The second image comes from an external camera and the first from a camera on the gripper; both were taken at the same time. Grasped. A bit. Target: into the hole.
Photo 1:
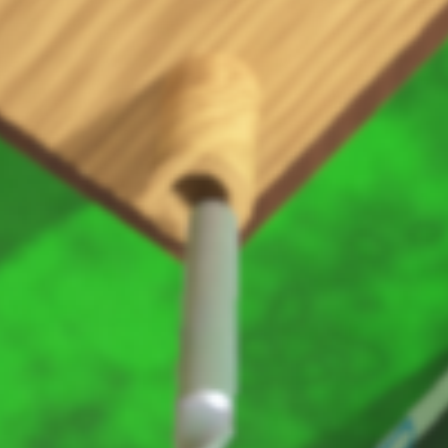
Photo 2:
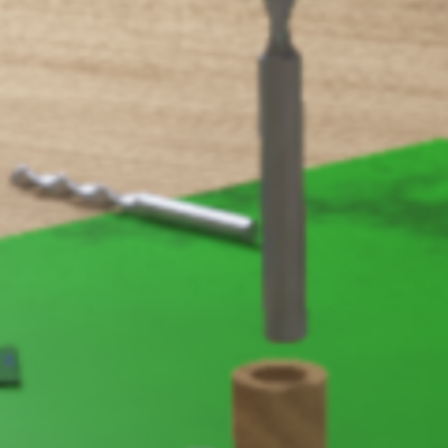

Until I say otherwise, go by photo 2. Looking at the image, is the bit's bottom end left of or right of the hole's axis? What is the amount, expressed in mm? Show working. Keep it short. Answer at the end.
Leading end at [285, 339], hole at [279, 374]
Gap along the axis ≈ 3.6 mm
Pushed straight in, it lands at [285, 370]
Its miss has a component of 6.1 px right
Scale that way ≈ 8.97 px/mm
Offset = 6.1 / 8.97 = 0.7 mm
Final answer: 0.7 mm right
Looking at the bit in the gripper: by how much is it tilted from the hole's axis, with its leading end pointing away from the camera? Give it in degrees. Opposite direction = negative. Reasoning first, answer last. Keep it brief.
Leading end at [285, 339]
30 mm back along its center line: [279, 72]
If it were straight, that would be at [283, 75]
The difference has a component of 2.9 px away from the camera
At about 2.04 px/mm, that's 2.9 / 2.04 = 1.4 mm
Its back end leans asin(1.4 / 30) = 3° that way, so its leading end points towards the camera
Final answer: -3
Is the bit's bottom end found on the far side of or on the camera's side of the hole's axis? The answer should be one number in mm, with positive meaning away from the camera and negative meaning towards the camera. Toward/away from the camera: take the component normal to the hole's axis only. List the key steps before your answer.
Photo 2: leading end at [285, 339], hole at [279, 374]
Photo 1: leading end at [212, 220], hole at [199, 199]
Let g be the gap along the axis, d the offset away from photo 2's camera, and s the offset to the right in photo 2
s ≈ 0.7 mm
In photo 2 it looks 3.9 mm out along the axis: 0.95 g + 0.31 d = 3.9
In photo 1 it looks 1.6 mm across the axis (right is positive): 0.9 d + 0.44 s = 1.6
Solving: g = 3.6 mm, d = 1.4 mm
Final answer: 1.4
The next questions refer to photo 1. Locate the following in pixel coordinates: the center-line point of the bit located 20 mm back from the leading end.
[207, 336]
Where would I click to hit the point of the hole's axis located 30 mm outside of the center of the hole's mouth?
[175, 383]
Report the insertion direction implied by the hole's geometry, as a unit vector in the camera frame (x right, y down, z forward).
[0.02, -0.50, 0.86]
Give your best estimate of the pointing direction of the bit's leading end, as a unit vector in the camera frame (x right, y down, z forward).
[-0.02, -0.48, 0.88]
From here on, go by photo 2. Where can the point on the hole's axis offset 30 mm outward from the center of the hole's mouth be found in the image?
[277, 111]
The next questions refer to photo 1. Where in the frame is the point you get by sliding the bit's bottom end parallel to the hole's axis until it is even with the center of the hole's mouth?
[215, 201]
